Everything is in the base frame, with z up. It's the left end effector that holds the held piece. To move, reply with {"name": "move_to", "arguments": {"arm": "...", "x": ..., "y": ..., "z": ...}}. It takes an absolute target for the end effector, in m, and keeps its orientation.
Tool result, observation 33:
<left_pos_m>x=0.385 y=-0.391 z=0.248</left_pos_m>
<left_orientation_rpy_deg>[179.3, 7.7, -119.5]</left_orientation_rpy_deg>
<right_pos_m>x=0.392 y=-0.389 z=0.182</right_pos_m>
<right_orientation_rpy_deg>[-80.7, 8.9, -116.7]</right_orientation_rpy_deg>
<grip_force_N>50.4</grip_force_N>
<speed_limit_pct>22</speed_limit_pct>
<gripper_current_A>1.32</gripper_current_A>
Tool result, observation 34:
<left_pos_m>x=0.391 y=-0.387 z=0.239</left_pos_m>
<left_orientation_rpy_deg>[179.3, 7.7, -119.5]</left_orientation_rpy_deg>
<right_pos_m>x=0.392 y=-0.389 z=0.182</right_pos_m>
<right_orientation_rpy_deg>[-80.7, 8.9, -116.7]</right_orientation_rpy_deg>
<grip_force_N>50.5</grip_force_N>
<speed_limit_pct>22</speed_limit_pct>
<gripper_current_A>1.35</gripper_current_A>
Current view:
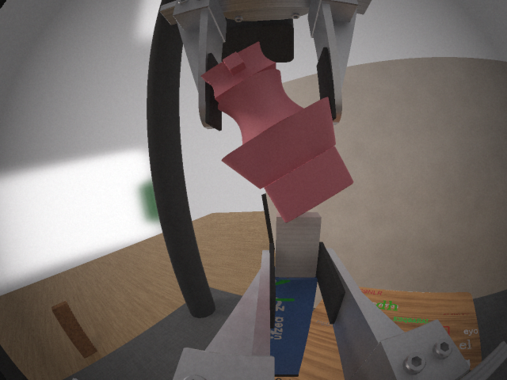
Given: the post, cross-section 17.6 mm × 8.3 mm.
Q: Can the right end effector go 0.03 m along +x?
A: {"name": "move_to", "arguments": {"arm": "right", "x": 0.422, "y": -0.389, "z": 0.182}}
